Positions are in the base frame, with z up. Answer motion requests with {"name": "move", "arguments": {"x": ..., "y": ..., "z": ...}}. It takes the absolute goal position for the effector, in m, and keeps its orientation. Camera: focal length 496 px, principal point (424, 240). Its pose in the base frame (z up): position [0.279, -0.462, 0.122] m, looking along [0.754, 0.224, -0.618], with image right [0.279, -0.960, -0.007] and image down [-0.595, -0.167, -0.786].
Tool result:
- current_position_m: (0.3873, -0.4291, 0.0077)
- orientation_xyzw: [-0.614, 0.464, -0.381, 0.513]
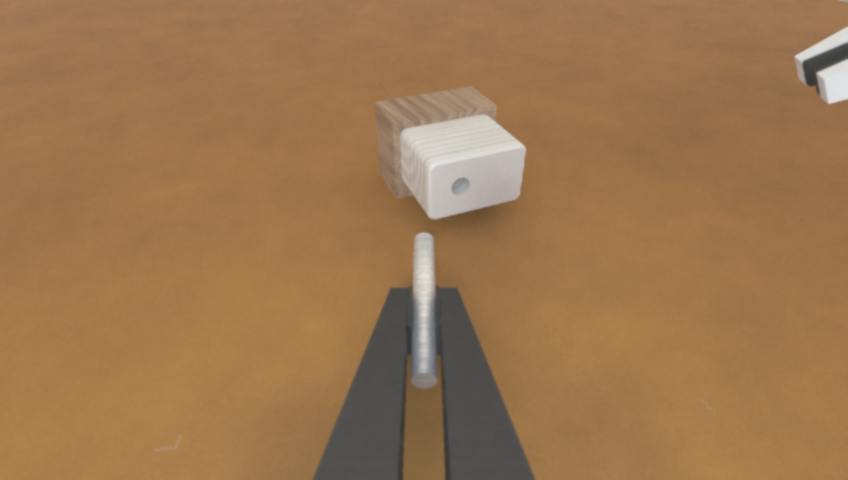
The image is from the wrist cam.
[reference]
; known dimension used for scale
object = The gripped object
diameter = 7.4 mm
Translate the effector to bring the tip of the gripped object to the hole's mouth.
{"name": "move", "arguments": {"x": 0.4083, "y": -0.4376, "z": 0.0197}}
